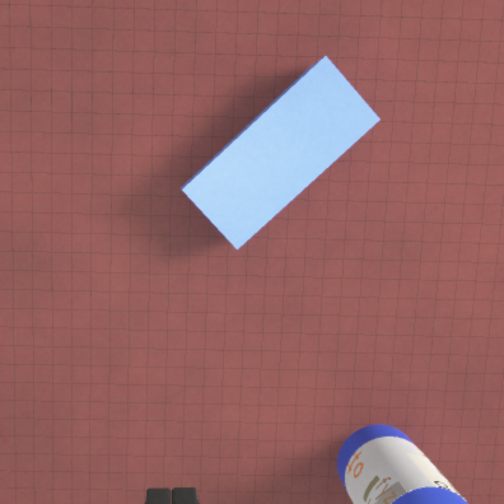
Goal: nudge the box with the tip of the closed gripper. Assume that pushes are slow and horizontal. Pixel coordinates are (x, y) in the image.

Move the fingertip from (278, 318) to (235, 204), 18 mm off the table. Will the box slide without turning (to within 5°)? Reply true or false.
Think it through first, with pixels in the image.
In the image, it goes mostly up.
The center of mass is at (275, 155).
The push's line passes left of the center of mass.
Pushing up, left of the center of mass, turns it clockwise.
Answer: false
